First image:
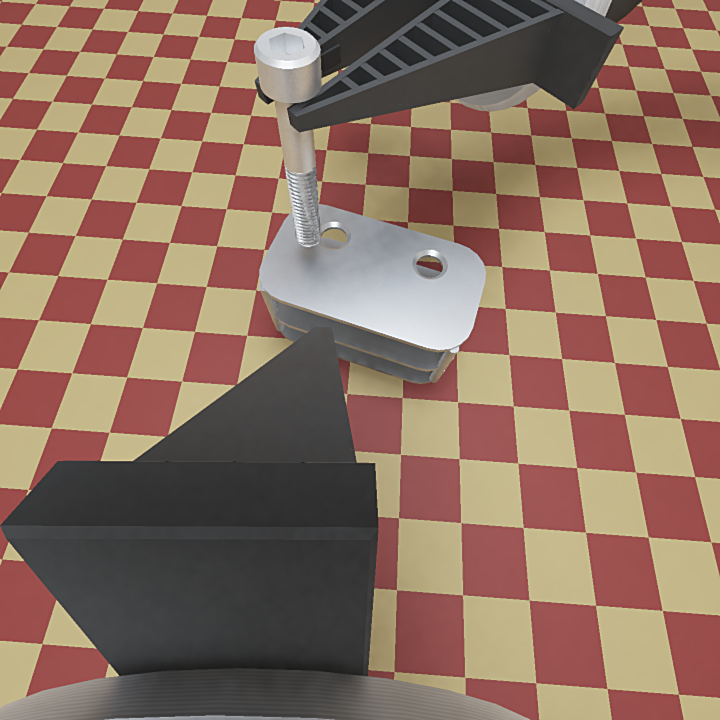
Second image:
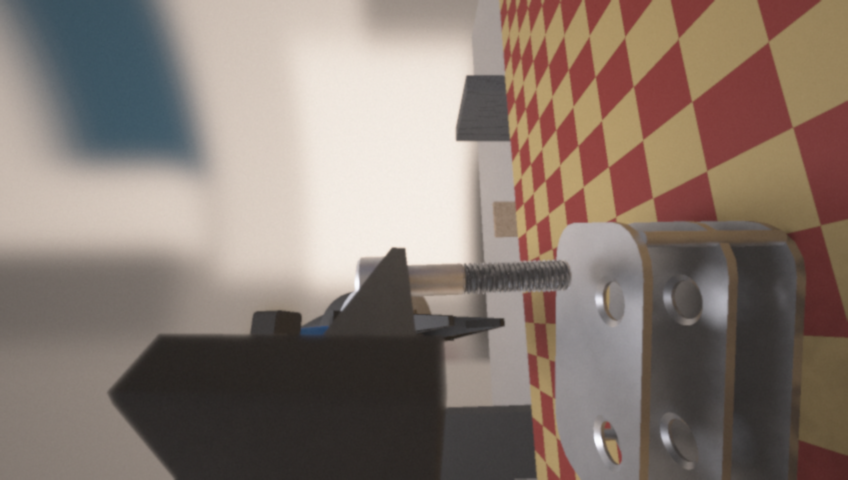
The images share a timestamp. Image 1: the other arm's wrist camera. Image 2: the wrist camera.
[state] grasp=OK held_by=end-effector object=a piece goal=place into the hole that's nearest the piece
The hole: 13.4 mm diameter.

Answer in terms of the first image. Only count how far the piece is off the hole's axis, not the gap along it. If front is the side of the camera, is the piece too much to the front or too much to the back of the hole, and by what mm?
Too much to the front, 8.2 mm.
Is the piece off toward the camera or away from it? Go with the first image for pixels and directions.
toward
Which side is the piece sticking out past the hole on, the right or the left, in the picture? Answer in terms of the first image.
left
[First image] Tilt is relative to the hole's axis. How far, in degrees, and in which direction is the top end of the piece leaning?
2° to the right
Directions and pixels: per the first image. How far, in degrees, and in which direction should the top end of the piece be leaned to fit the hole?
2° to the left
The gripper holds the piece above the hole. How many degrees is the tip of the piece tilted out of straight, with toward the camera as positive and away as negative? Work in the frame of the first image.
+2°
